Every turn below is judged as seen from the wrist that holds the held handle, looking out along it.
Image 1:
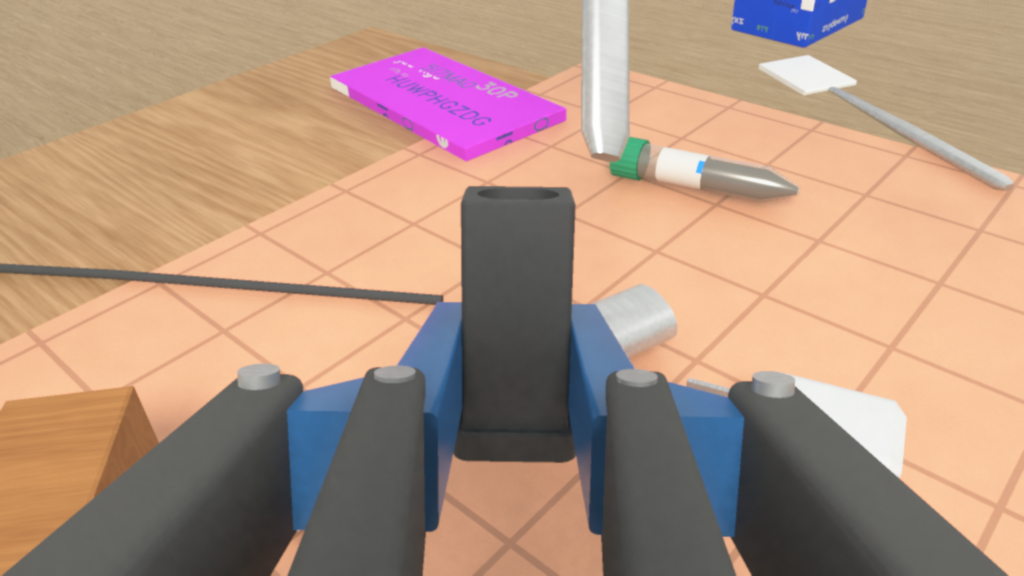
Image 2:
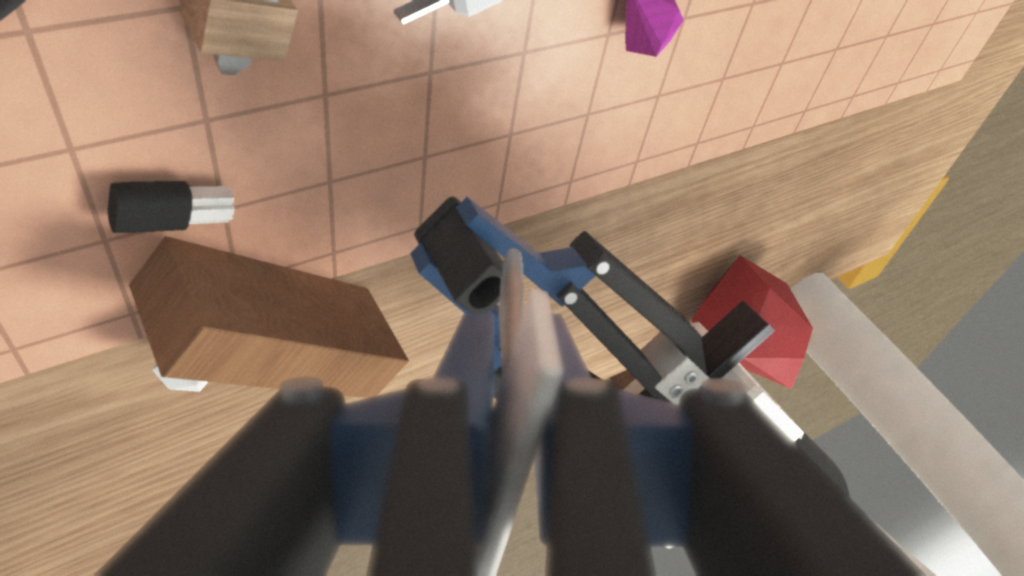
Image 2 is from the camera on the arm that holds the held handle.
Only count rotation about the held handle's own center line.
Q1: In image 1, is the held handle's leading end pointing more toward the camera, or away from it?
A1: toward
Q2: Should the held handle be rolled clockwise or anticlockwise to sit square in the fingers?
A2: anticlockwise
